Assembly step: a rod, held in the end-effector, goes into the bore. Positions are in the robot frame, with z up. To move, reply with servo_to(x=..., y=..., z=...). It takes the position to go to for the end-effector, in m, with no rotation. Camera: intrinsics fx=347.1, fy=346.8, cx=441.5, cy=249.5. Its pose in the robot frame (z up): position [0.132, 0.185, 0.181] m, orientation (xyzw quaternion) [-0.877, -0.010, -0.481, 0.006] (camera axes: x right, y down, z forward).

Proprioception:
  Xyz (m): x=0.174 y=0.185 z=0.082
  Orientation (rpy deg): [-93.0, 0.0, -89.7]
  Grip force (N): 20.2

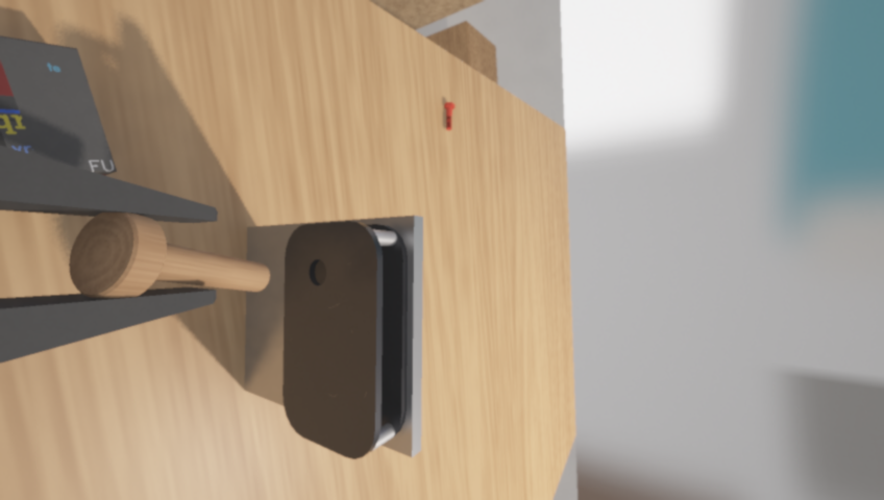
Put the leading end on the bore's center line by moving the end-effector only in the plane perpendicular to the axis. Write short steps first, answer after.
Now at x=0.174 y=0.185 z=0.082
Move by x=0.000 y=0.001 z=0.000
x: 0.174 + 0.000 = 0.174
y: 0.185 + 0.001 = 0.186
z: 0.082 + 0.000 = 0.082
Final answer: servo_to(x=0.174, y=0.186, z=0.082)
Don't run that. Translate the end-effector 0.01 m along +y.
servo_to(x=0.174, y=0.195, z=0.082)
